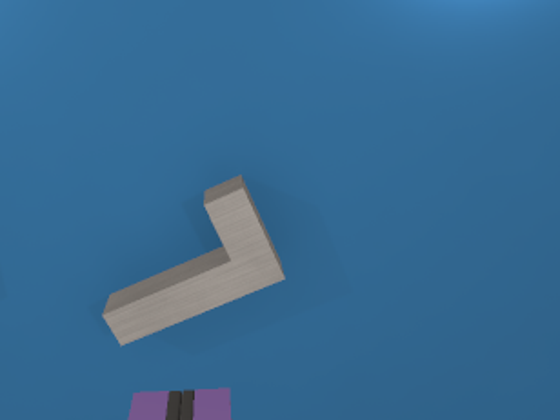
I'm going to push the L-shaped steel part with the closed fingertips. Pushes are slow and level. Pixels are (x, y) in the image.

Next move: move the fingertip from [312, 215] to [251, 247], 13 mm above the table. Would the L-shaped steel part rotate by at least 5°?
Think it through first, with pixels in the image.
In the image, it goes mostly left.
The center of mass is at [203, 269].
The push's line passes through the center of mass.
Pushing left, through the center of mass, slides it with almost no turn.
Answer: No
